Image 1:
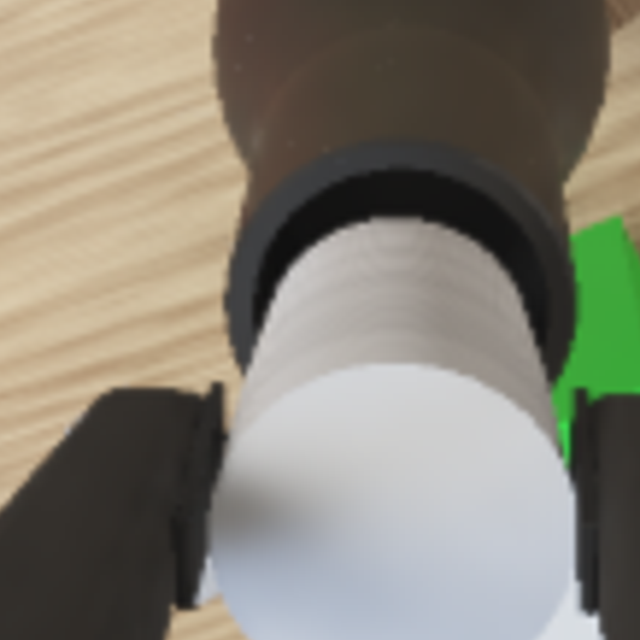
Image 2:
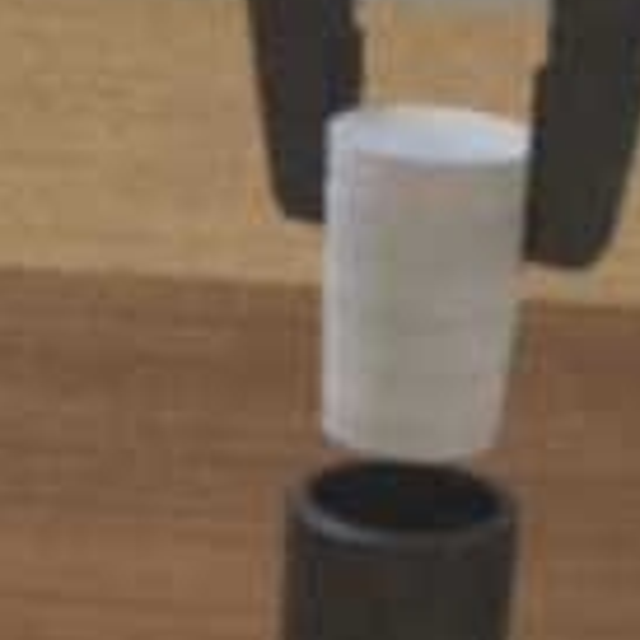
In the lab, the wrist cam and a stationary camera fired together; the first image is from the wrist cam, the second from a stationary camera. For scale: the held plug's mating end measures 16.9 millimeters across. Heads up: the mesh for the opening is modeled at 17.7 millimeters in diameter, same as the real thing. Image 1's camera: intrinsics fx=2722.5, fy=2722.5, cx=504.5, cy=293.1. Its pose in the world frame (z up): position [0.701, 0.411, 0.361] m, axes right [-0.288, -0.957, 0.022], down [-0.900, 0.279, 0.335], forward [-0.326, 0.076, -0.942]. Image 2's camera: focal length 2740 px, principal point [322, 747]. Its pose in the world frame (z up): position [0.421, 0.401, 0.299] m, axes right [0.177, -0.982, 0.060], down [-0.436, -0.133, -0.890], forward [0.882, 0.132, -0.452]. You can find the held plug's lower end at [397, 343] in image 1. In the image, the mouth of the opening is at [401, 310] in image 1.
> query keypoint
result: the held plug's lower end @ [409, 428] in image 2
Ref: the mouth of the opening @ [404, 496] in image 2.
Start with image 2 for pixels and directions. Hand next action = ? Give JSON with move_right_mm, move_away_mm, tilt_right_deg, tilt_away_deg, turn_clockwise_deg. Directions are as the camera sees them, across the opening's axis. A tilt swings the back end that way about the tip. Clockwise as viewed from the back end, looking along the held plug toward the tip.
{"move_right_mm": 0.0, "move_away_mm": -0.3, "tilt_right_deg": 0, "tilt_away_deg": 0, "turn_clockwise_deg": 0}
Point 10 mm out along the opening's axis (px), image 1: [398, 370]
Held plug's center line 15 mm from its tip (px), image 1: [395, 444]
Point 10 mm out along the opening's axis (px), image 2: [412, 391]
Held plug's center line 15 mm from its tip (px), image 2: [424, 264]
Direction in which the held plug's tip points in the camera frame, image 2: [-0.07, 0.89, 0.46]
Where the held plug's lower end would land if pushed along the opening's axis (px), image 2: [404, 495]
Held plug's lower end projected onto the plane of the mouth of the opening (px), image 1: [399, 306]
